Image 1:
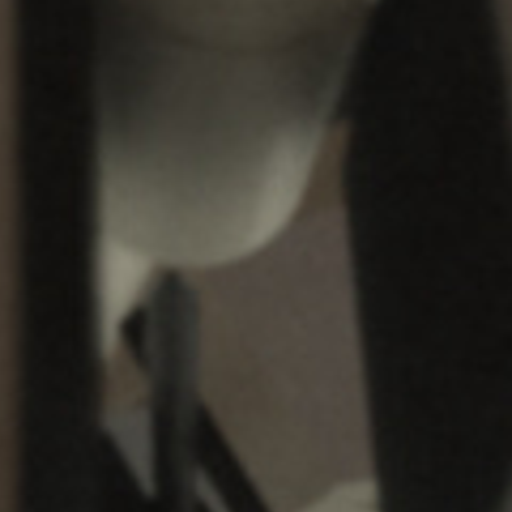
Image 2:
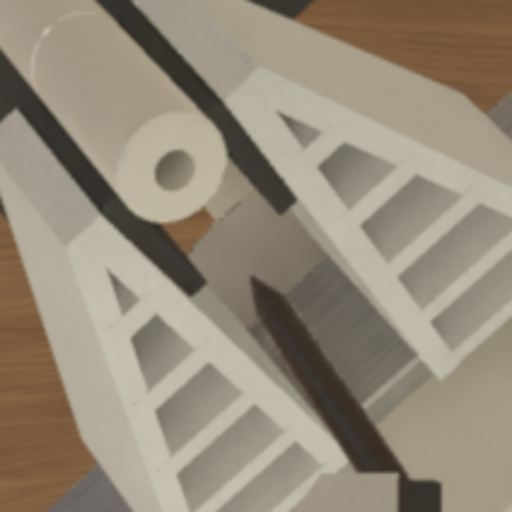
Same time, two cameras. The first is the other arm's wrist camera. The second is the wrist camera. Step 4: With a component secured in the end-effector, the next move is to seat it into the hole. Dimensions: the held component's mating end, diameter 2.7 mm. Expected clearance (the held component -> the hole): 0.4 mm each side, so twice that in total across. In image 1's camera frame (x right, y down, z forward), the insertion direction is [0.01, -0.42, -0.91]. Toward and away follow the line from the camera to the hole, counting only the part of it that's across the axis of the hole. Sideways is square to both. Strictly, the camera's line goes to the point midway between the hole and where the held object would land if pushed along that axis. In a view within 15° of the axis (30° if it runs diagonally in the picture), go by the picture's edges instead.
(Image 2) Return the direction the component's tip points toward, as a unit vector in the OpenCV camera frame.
[-0.42, -0.70, 0.58]
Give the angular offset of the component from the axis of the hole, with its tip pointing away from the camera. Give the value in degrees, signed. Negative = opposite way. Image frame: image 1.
-1
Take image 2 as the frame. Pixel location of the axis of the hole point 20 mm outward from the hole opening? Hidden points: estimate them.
(292, 305)
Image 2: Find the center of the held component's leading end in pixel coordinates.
(252, 277)
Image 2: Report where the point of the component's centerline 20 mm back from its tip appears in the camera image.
(374, 461)
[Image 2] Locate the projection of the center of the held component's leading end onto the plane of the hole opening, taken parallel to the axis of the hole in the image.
(160, 171)
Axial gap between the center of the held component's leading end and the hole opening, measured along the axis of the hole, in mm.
16.0 mm
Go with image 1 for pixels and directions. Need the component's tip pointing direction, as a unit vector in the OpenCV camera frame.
[-0.07, -0.42, -0.91]
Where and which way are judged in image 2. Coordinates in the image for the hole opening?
(174, 170)
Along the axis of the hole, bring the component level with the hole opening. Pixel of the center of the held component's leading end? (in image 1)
(206, 136)
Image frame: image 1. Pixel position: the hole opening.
(184, 156)
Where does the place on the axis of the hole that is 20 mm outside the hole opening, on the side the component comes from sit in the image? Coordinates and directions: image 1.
(147, 318)
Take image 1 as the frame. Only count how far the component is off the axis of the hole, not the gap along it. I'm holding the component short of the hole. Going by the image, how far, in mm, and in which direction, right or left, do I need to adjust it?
0.6 mm, left
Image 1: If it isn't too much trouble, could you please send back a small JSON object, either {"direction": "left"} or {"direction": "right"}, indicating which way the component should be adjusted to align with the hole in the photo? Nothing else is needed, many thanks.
{"direction": "left"}
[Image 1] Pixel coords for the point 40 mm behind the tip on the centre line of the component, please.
(174, 488)
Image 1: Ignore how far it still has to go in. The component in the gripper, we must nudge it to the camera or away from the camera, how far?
To the camera, 1.0 mm.
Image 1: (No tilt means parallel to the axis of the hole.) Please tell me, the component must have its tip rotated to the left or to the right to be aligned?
To the right.
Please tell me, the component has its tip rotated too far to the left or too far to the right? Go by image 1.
Too far to the left.
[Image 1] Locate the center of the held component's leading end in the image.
(172, 273)
